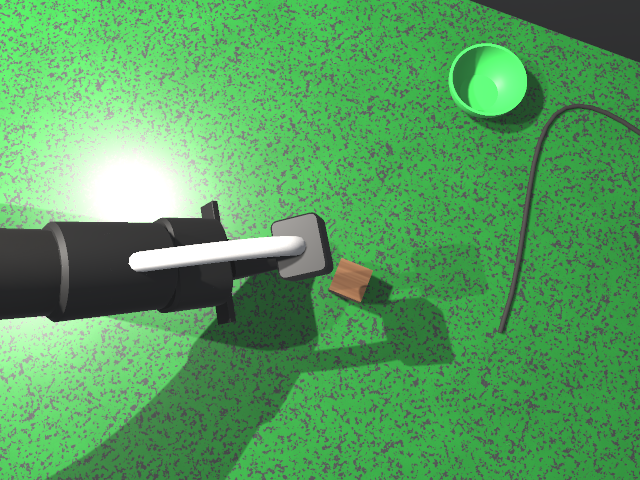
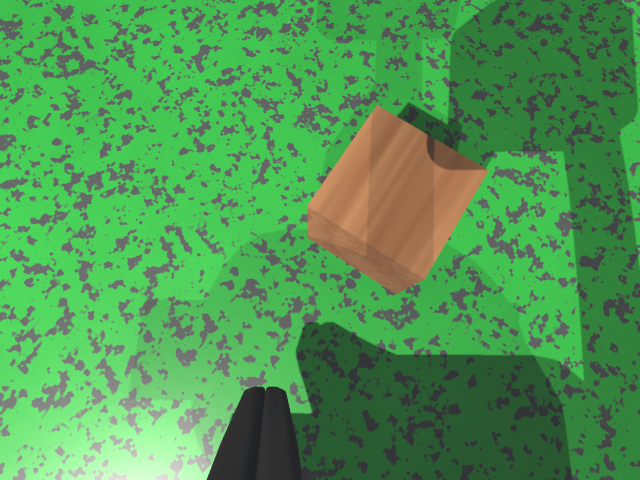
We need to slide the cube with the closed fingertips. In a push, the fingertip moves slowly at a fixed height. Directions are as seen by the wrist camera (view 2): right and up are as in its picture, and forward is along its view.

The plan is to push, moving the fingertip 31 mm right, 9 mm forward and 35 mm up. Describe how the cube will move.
It slides, and turns counterclockwise by about 15° (seen from above).

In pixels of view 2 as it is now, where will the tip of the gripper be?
(389, 244)

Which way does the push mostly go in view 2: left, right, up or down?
up

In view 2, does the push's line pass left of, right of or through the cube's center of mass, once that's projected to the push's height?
Right of it

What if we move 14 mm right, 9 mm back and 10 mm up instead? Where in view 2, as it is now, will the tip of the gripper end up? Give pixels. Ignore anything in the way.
(326, 365)

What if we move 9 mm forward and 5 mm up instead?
(268, 364)

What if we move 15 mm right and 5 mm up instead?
(330, 373)

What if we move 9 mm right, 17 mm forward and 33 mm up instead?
(306, 253)

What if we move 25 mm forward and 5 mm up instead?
(277, 348)

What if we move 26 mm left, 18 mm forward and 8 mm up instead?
(182, 343)
